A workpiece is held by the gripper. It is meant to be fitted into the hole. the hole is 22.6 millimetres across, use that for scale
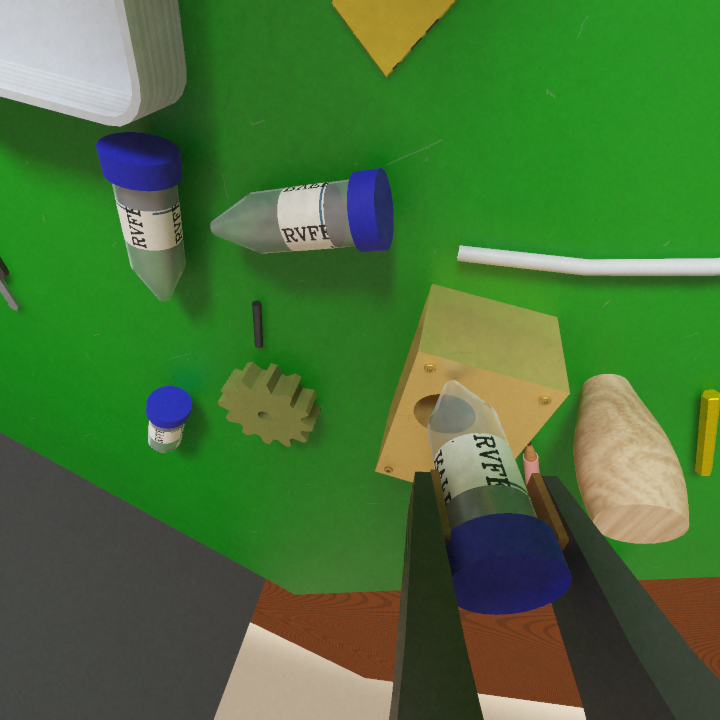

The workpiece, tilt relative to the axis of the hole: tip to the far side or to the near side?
Far side
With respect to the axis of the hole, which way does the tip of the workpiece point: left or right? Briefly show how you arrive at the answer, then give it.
Tip at [451, 386]
50 mm back along its center line: [489, 521]
If it were straight, that would be at [435, 532]
The difference has a component of 51.0 px right
At about 4.34 px/mm, that's 51.0 / 4.34 = 11.8 mm
Its rear end leans asin(11.8 / 50) = 14° that way, so its tip points left
Final answer: Left
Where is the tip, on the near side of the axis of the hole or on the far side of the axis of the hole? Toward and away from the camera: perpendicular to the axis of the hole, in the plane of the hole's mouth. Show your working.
Tip at [451, 386], hole at [443, 414]
Gap along the axis ≈ 2.7 mm
Pushed straight in, it lands at [452, 380]
Its miss has a component of 35.0 px to the near side
Scale that way ≈ 1.87 px/mm
Offset = 35.0 / 1.87 = 18.7 mm
Final answer: Near side
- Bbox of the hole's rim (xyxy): [413, 394, 475, 433]
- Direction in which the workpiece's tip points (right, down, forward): [0.01, -0.58, 0.82]
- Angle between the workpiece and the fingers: 0 deg
